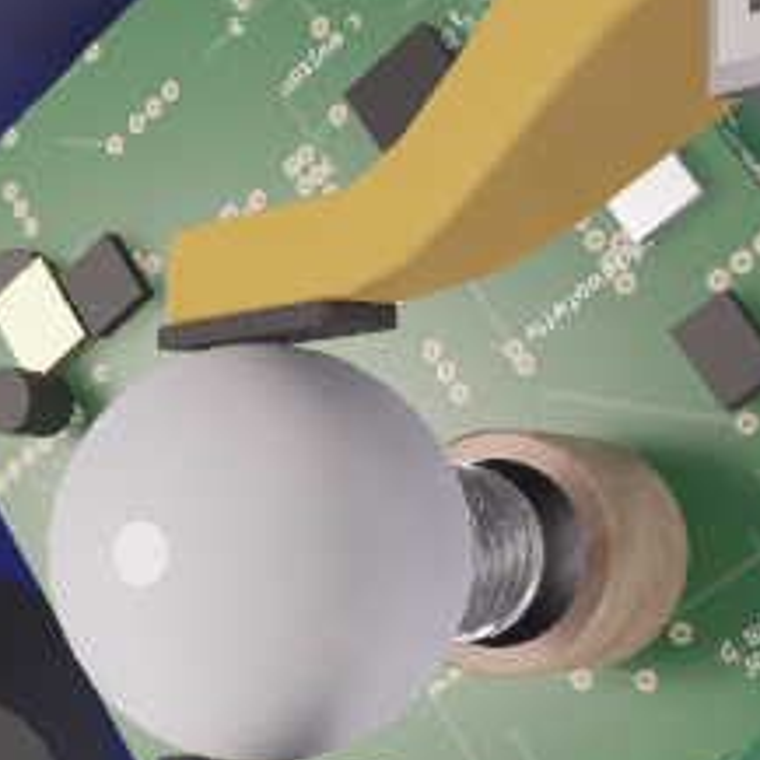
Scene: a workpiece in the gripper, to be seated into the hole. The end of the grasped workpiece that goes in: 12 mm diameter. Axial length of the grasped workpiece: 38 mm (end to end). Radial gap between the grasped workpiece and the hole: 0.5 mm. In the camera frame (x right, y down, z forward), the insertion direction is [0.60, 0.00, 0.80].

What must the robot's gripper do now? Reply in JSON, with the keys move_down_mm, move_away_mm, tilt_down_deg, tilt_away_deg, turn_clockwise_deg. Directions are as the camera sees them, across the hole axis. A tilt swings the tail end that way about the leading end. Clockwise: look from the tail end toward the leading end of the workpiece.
{"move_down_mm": 0.0, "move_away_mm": 0.0, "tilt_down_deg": 0, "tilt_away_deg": 0, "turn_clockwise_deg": 0}
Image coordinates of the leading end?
(465, 553)
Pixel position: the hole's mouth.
(495, 553)
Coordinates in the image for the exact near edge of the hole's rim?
(585, 553)
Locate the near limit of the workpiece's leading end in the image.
(546, 553)
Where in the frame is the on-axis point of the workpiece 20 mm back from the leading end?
(314, 553)
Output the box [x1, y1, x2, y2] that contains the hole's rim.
[410, 458, 585, 647]
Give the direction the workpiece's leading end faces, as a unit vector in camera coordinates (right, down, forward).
[0.60, 0.00, 0.80]
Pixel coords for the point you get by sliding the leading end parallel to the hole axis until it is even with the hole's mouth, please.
(495, 553)
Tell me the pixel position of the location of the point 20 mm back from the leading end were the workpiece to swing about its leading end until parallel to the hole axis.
(314, 553)
